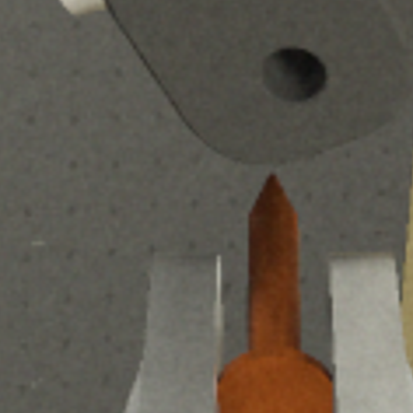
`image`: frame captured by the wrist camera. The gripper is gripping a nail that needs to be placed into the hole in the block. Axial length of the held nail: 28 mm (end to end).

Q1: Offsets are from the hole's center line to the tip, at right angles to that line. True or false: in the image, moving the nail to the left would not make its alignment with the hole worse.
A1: False

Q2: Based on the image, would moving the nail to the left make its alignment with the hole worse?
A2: Yes

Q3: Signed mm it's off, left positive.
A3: 0.8 mm

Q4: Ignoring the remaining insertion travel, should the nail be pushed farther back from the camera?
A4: No.

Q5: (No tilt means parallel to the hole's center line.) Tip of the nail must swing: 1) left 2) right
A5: 2

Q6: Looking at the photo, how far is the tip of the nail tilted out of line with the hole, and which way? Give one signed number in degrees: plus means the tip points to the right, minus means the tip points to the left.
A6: -4°

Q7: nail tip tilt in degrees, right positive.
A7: -4
